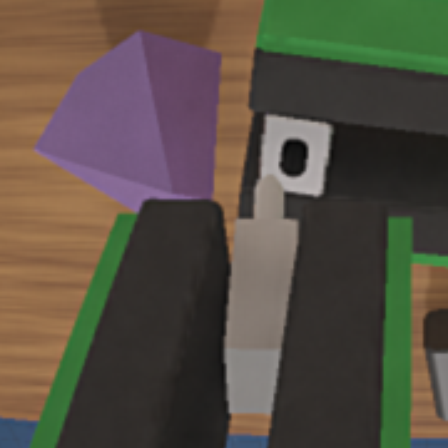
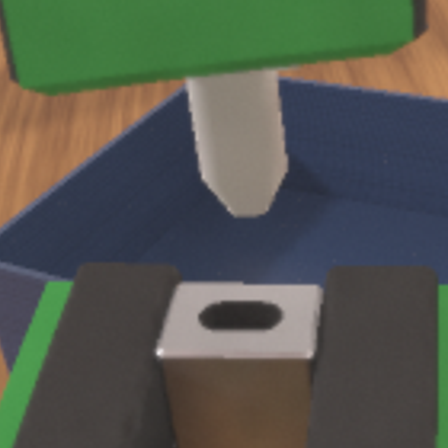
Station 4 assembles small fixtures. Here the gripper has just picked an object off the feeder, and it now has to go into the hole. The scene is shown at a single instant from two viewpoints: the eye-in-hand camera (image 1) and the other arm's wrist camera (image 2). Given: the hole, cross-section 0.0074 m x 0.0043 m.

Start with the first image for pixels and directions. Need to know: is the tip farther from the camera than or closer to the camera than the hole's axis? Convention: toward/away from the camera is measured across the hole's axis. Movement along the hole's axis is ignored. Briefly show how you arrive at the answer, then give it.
The first image: tip at x=270, y=182, hole at x=293, y=157
The second image: tip at x=249, y=209, hole at x=240, y=316
Let g be the gap along the axis, d the offset away from the first image's camera, and s the offset to the right in the first image
s ≈ -2.7 mm
In the first image it looks 4.1 mm out along the axis: 0.55 g + 0.83 d + 0.01 s = 4.1
In the second image it looks 8.7 mm out along the axis: 0.8 g + 0.16 d - 0.57 s = 8.7
Solving: g = 9.2 mm, d = -1.1 mm
So: Closer
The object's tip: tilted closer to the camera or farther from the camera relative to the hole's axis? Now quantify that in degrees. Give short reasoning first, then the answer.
If it were straight, the object would be seen about 35° from end-on
It's seen about 36° from end-on
Its tail end leans 36 - 35 = 1° farther from the camera, so its tip points closer to the camera
So: Closer, 1 degree
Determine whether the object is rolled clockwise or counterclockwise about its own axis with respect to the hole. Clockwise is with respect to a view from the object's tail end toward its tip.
Counterclockwise
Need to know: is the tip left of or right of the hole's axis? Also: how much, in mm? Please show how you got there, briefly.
Tip at x=270, y=182, hole at x=293, y=157
Gap along the axis ≈ 9.1 mm
Pushed straight in, it lands at x=277, y=148
Its miss has a component of 17.7 px left
Scale that way ≈ 6.52 px/mm
Offset = 17.7 / 6.52 = 2.7 mm
So: Left, 2.7 mm
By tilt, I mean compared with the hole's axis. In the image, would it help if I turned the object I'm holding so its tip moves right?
Yes
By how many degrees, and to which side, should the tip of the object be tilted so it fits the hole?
6° to the right
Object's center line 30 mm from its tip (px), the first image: x=263, y=331
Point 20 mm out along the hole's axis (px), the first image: x=278, y=238
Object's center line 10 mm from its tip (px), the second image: x=235, y=107
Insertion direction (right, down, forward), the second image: [0.00, 0.86, 0.51]
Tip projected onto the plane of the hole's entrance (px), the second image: x=258, y=298
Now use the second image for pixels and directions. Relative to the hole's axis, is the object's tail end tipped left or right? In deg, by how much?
Left, 2 degrees
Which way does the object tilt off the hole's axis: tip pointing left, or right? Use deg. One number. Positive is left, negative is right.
-2
